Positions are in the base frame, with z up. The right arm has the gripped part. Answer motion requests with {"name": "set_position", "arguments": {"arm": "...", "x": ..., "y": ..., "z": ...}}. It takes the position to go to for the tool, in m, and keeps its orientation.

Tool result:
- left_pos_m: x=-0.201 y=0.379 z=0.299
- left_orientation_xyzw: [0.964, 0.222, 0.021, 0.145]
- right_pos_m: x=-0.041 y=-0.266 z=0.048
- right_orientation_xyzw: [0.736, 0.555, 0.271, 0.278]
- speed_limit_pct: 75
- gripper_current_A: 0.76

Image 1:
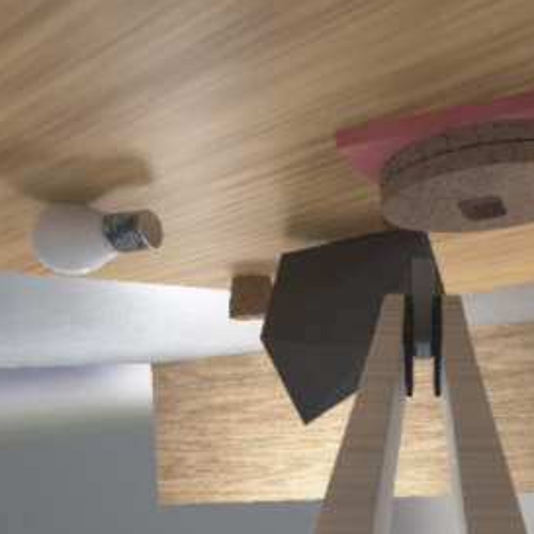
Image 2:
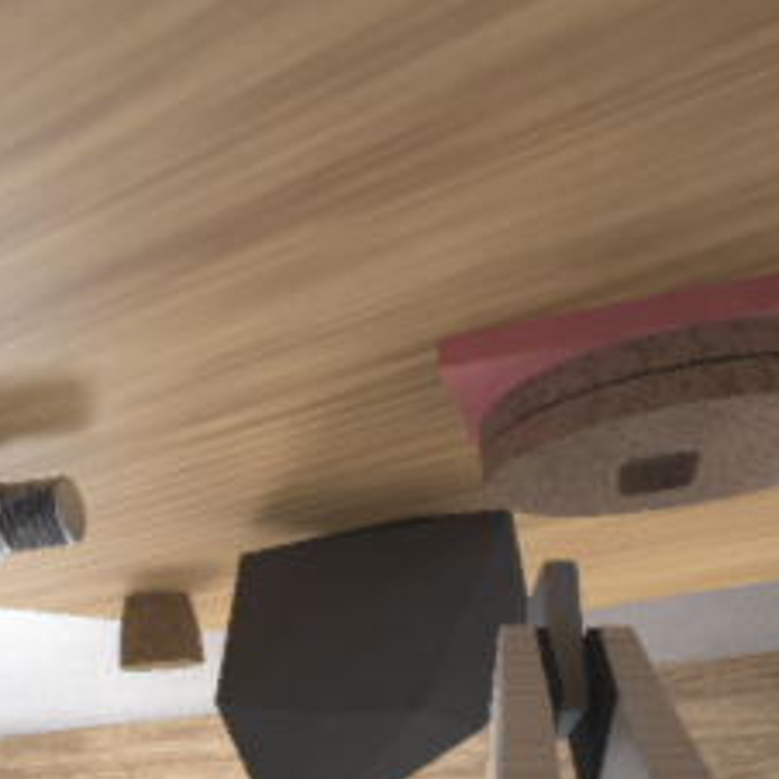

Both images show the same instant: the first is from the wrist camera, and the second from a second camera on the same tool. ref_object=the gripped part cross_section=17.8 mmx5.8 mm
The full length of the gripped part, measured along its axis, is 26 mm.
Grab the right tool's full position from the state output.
x=-0.041 y=-0.266 z=0.048
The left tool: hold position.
{"name": "set_position", "arguments": {"arm": "left", "x": -0.201, "y": 0.379, "z": 0.299}}
